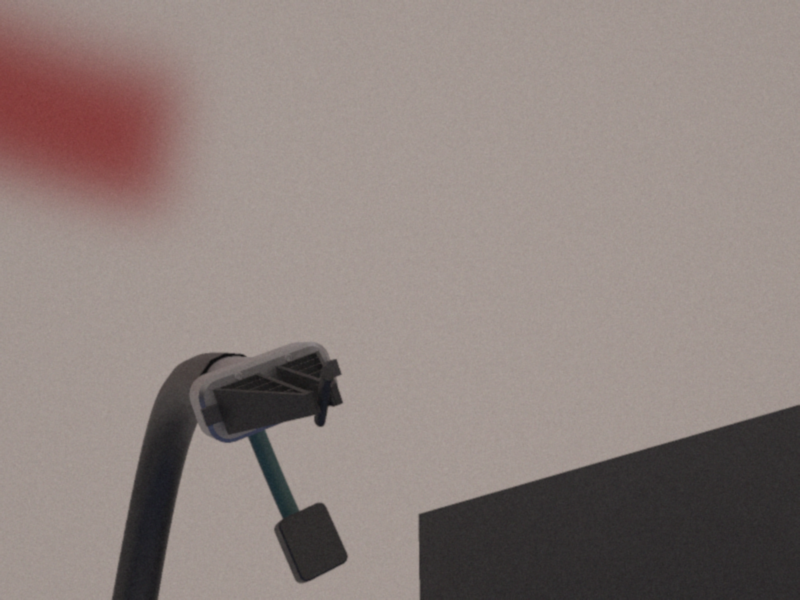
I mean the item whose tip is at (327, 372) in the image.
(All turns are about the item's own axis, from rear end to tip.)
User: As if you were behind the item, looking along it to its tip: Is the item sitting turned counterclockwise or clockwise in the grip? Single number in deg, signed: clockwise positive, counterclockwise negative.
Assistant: -21
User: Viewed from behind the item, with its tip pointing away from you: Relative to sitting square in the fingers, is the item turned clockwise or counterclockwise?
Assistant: counterclockwise
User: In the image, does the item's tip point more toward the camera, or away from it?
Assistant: toward
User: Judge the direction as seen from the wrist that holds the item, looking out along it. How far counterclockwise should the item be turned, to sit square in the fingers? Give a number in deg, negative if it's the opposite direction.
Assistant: -21
